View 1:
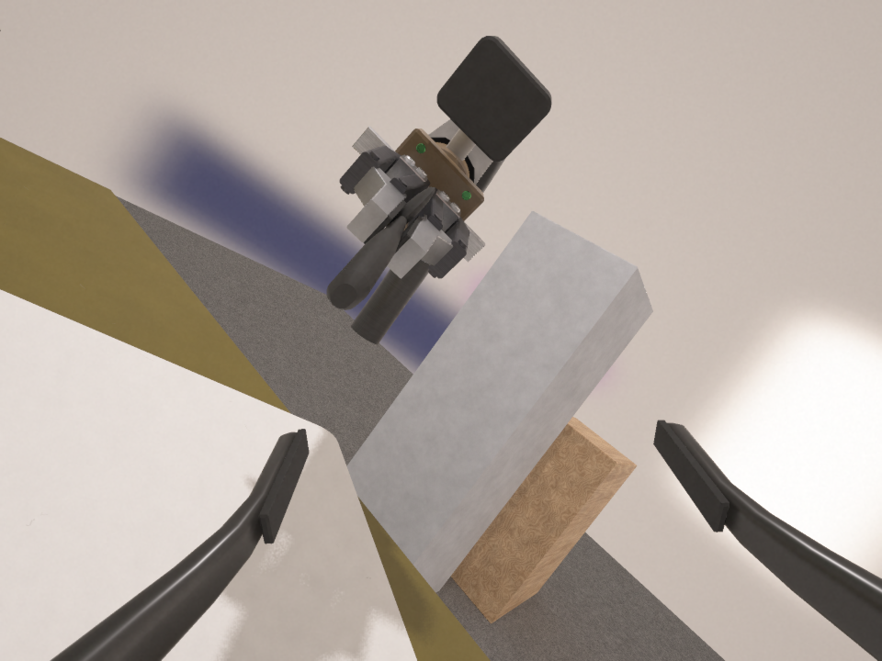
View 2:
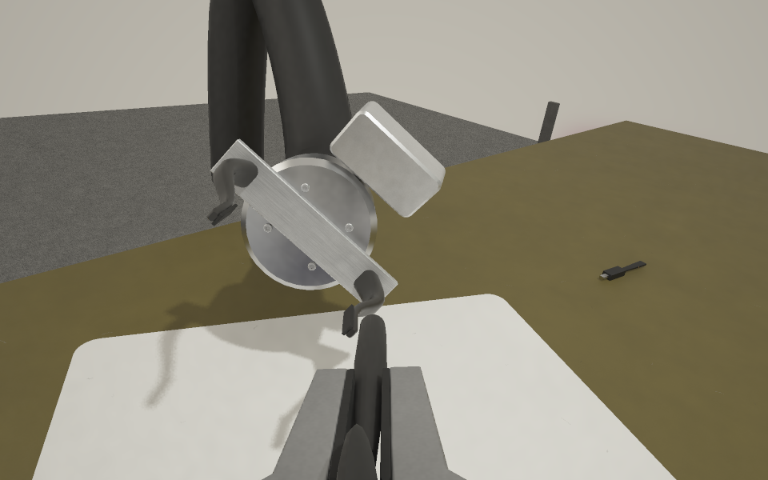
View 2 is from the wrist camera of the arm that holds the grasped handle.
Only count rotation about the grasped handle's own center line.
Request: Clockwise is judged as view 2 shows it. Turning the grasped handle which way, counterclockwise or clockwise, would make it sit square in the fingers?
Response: Clockwise

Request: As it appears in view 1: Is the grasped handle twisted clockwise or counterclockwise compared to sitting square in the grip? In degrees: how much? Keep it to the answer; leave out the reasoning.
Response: Clockwise, 5 degrees
